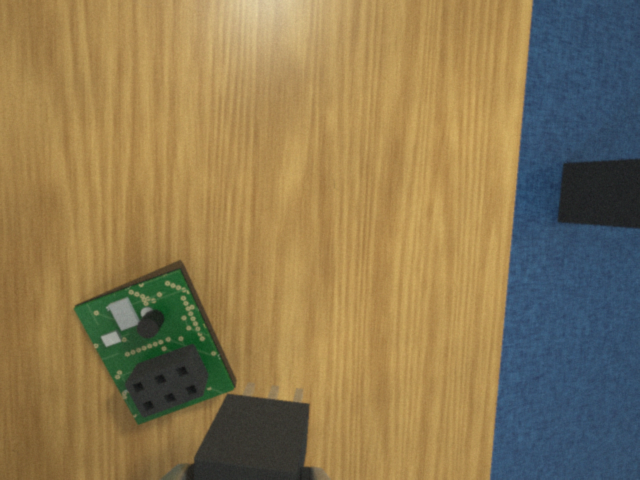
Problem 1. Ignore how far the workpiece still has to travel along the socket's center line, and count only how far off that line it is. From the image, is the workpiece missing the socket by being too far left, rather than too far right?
No
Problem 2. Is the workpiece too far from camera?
No
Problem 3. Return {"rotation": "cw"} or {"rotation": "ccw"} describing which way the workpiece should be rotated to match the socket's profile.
{"rotation": "ccw"}
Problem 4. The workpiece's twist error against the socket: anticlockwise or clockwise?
The twist error is clockwise.
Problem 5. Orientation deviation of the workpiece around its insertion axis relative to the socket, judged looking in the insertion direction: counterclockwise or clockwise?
clockwise
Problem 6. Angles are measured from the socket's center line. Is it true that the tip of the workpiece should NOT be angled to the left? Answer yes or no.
no
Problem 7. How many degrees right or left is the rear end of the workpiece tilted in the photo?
11° left.
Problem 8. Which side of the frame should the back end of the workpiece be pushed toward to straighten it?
Right
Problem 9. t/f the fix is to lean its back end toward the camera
true
